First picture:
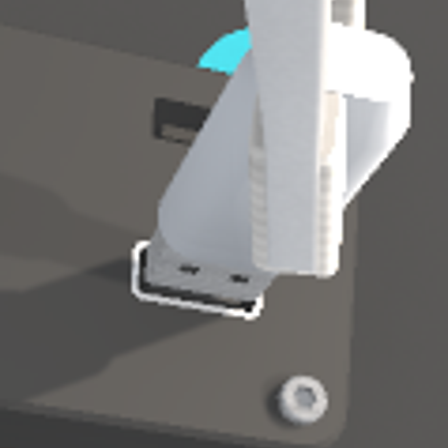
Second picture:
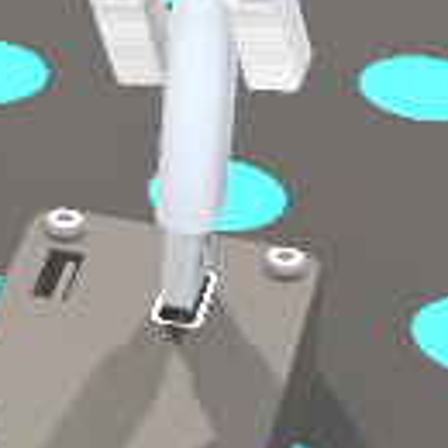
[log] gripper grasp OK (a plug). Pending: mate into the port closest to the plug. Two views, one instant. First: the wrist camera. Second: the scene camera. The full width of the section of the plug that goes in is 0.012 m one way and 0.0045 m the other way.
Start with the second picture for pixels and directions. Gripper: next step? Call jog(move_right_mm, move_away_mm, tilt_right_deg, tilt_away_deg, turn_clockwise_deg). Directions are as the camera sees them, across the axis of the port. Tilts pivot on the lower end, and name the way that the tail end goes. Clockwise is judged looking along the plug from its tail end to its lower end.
jog(0.0, 0.0, 0, 0, 0)
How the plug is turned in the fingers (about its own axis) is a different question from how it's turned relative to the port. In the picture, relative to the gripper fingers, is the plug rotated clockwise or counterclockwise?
It's rotated counterclockwise.
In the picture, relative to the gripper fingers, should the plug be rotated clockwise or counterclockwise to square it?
It should be rotated clockwise.
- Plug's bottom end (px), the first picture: [202, 273]
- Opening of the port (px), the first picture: [198, 279]
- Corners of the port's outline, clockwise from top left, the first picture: [140, 245], [257, 267], [254, 313], [136, 292]
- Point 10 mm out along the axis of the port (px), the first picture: [221, 244]
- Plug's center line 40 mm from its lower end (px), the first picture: [317, 105]
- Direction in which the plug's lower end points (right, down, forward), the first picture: [-0.36, 0.17, 0.92]
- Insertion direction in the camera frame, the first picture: [-0.36, 0.17, 0.92]
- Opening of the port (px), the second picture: [184, 297]
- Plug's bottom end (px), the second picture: [184, 284]
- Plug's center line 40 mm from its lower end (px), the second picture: [205, 23]
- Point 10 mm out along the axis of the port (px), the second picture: [188, 233]
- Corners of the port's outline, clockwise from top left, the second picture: [174, 269], [212, 275], [194, 325], [155, 318]
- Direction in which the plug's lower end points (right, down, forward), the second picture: [-0.01, 0.90, 0.43]
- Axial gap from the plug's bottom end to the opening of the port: 2 mm
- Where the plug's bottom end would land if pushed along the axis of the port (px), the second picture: [183, 297]
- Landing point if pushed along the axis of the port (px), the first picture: [197, 279]
